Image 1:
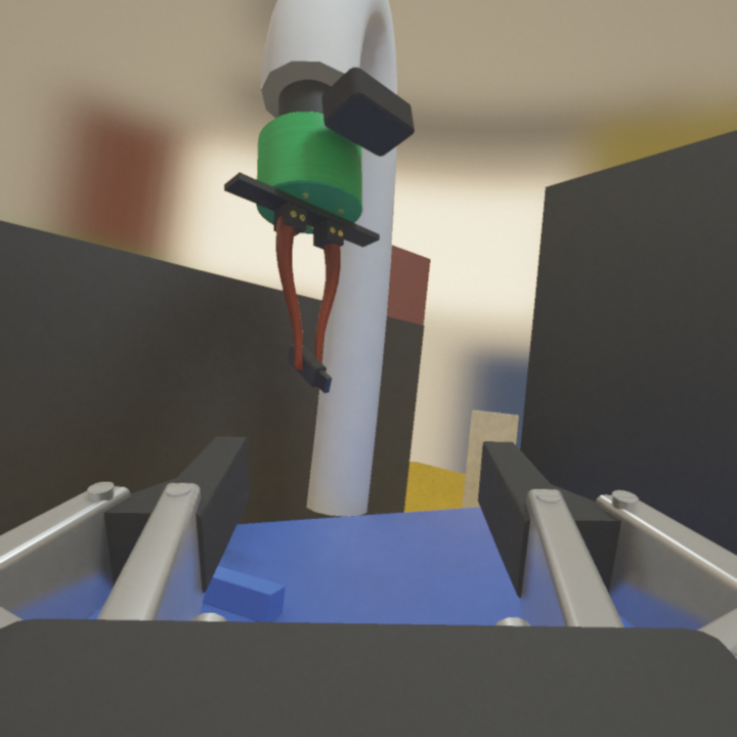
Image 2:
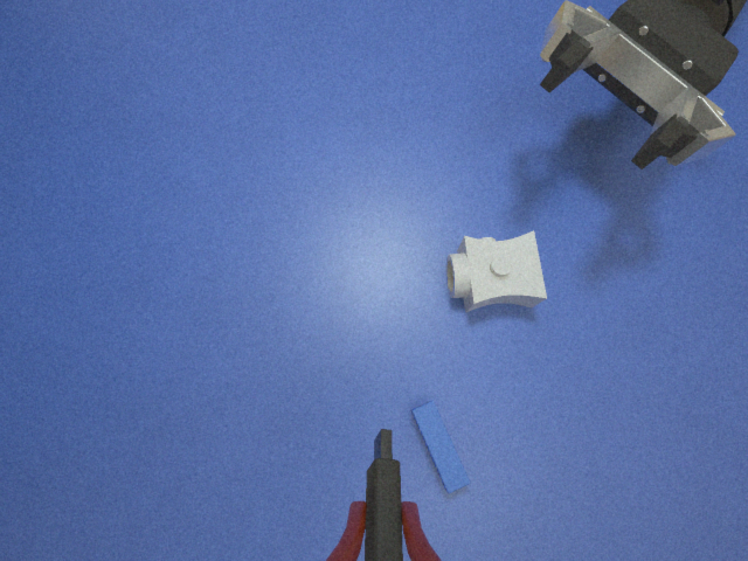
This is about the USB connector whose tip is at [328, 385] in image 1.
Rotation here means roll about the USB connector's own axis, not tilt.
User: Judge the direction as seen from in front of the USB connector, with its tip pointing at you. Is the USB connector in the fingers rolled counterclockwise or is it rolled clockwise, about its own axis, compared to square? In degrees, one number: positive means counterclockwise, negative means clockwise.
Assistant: 15
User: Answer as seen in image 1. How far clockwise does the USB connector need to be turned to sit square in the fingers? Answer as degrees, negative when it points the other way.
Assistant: 15
